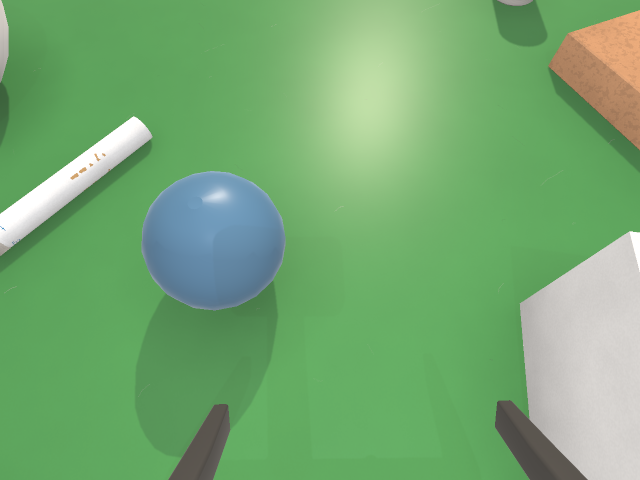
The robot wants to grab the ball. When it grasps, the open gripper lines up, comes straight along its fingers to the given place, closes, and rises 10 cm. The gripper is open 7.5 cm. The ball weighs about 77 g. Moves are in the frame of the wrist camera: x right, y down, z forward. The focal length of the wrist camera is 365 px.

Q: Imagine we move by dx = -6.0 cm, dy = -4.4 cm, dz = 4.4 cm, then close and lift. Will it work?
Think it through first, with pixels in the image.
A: Open fingertips: [106, 256] and [292, 253]
Their height above the table: 4.7 cm
Way in: clear.
The fingers overlap it by 1.0 cm from their tips.
They meet a corner or a slope.
That's too steep for friction to hold.
Answer: No.
